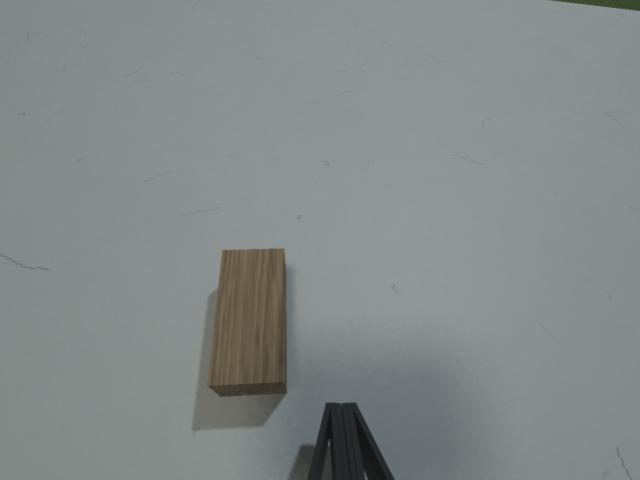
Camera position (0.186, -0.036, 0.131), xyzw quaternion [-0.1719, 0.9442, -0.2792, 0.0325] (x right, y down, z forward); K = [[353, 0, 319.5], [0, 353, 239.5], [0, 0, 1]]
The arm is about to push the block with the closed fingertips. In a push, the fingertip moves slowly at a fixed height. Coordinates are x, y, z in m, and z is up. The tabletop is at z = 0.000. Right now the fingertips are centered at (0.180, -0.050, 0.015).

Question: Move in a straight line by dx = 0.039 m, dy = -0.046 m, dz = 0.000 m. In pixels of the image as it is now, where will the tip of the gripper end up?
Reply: (279, 252)

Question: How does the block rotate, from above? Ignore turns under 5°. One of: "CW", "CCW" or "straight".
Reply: CCW

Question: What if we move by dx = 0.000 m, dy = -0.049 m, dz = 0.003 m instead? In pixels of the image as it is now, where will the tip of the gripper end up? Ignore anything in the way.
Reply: (383, 273)

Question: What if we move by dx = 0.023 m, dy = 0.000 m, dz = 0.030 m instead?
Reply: (259, 365)

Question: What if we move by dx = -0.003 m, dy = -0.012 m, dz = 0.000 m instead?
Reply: (360, 382)

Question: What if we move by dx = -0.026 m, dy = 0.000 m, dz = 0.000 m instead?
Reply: (426, 453)
